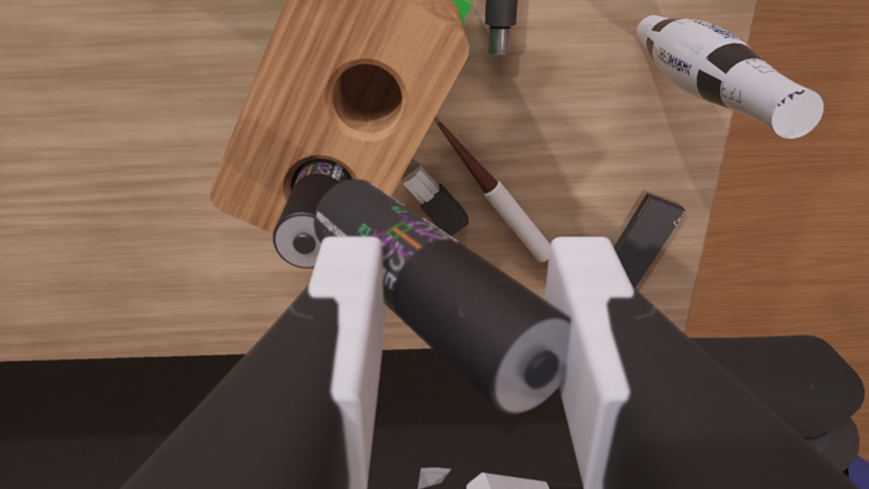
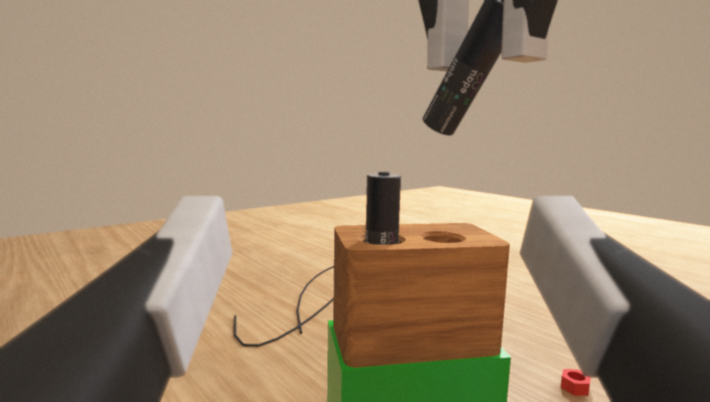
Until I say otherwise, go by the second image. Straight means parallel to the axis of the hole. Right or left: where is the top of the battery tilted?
right
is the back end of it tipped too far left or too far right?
right
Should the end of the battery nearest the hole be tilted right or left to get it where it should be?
right
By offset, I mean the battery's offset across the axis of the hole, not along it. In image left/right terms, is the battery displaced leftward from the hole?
Yes
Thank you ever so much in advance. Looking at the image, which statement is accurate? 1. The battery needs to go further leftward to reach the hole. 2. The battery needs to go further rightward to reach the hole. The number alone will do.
2
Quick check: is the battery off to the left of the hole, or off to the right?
It's off to the left.
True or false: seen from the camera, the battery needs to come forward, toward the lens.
False
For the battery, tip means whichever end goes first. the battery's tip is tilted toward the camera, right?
no
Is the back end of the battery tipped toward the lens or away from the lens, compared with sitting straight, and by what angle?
Toward the lens, 22°
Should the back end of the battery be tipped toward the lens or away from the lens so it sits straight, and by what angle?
Away from the lens, 22°
